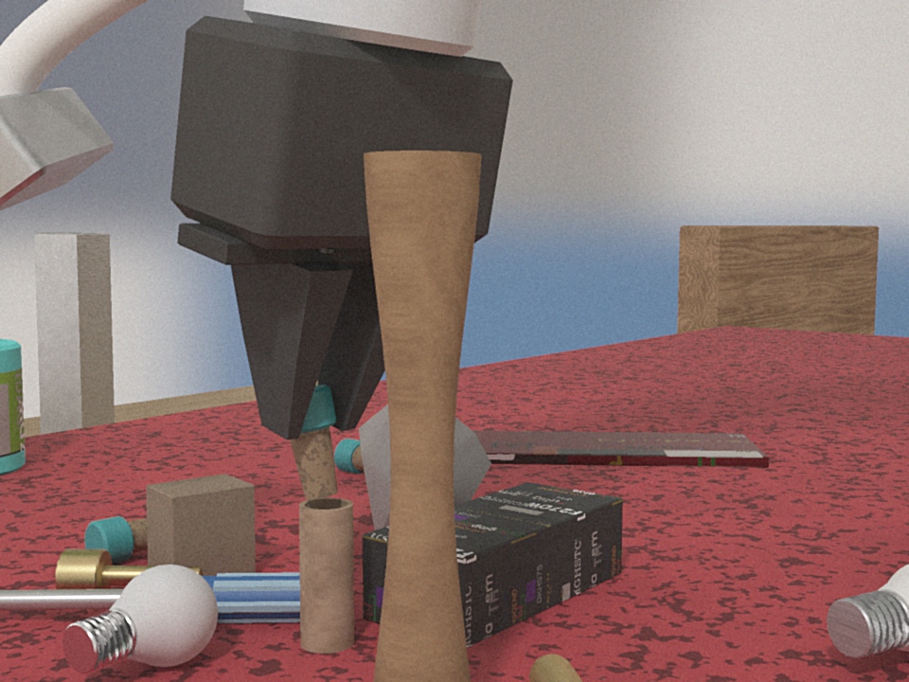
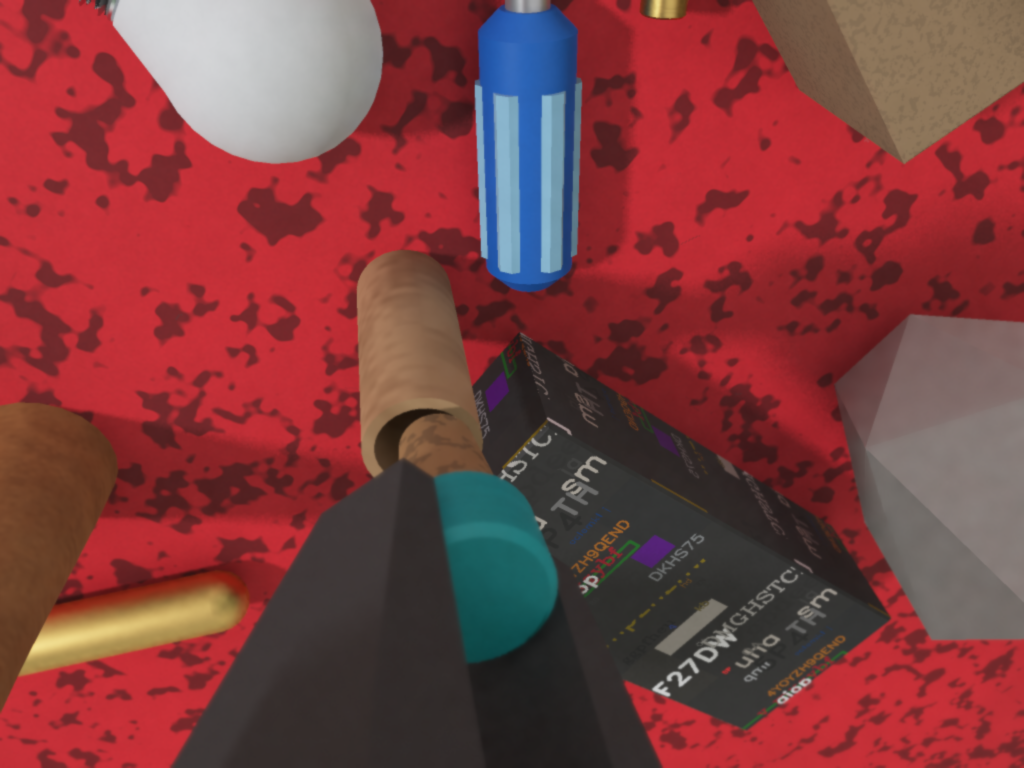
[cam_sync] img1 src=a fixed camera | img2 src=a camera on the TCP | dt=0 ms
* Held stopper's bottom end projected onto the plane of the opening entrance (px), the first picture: [321, 502]

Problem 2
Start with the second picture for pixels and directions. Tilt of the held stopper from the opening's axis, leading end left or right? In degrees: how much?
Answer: 3° left
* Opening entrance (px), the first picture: [326, 504]
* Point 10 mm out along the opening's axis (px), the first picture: [326, 471]
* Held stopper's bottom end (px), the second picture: [436, 447]
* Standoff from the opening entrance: 2 mm
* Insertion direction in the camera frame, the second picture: [-0.16, -0.56, 0.81]
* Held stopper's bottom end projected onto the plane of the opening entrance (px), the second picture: [435, 437]

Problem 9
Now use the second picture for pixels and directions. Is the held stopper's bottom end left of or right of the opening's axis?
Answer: Right

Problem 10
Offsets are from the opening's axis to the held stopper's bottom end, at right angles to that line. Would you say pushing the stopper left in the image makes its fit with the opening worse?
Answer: No
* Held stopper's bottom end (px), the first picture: [321, 495]

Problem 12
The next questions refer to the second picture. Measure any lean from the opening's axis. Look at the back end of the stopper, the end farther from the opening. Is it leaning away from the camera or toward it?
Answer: Toward it

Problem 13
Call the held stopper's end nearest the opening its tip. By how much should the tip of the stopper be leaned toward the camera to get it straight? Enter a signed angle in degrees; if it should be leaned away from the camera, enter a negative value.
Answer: 10°

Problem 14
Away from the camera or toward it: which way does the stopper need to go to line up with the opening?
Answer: away
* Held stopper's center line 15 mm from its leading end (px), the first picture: [312, 446]
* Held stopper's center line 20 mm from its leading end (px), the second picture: [458, 533]
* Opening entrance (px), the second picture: [422, 447]
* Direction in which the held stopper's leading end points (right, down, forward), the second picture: [-0.19, -0.40, 0.90]

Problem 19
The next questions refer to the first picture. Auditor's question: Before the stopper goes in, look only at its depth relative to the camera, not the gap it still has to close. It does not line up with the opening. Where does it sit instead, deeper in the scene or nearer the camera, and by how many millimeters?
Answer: Deeper in the scene, 2 mm

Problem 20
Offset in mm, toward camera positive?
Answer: -2 mm
